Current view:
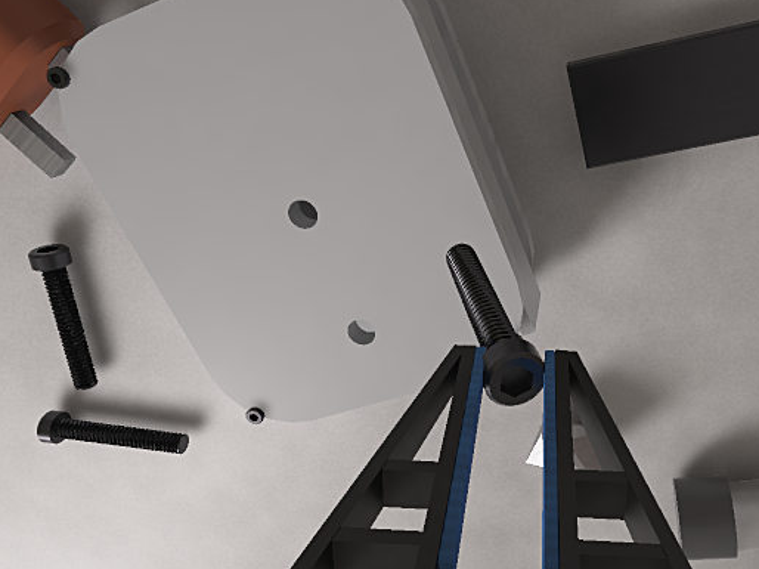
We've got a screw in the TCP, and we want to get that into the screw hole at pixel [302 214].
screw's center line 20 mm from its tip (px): (483, 307)
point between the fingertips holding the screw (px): (515, 361)
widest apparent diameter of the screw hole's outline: 31 px
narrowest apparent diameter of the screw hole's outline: 27 px
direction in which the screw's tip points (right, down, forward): [-0.28, -0.43, 0.86]
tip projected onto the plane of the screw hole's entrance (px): (469, 238)
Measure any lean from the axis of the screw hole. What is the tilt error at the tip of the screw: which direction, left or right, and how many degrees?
Left, 20.7°
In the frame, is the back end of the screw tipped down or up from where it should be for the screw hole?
down
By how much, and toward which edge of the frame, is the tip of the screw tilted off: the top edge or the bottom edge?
3.9° toward the top edge
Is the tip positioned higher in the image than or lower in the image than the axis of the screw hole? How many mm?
4.1 mm lower
